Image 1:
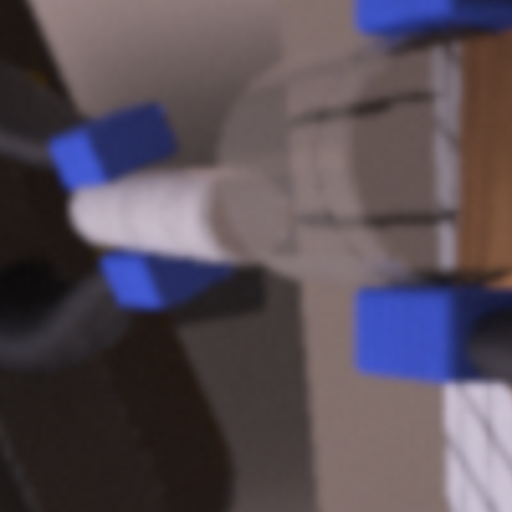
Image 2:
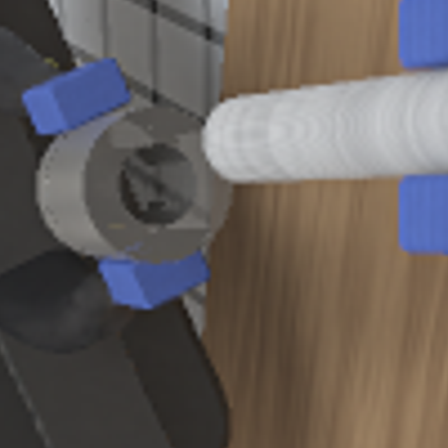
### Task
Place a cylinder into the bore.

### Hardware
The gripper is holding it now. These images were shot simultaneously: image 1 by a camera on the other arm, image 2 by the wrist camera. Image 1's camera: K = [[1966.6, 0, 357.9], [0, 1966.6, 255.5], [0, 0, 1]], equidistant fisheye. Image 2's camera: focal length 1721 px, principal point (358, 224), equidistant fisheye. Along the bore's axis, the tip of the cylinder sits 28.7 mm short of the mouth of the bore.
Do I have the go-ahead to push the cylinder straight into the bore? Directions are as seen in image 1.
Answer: No. Tilt the cylinder's rear end 5 degrees toward the camera, pivoting on its tip. Move the cylinder 4 mm up in the image and 3 mm toward the camera. Then push it straight in.
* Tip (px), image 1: (247, 217)
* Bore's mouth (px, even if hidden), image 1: (323, 168)
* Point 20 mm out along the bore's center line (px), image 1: (245, 176)
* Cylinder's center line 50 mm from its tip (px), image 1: (139, 209)
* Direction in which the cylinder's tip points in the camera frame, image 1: [0.34, 0.04, -0.94]
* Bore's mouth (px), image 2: (158, 185)
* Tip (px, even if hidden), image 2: (239, 139)
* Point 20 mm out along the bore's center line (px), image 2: (204, 183)
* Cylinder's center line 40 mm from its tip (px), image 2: (408, 125)
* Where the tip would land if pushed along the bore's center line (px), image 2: (170, 147)
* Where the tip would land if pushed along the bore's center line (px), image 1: (359, 211)
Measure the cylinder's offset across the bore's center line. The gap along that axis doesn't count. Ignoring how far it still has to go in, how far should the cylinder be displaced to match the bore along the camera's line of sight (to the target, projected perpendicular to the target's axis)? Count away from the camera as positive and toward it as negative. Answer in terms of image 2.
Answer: -2 mm
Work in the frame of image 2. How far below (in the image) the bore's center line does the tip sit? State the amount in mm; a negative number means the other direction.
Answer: -5
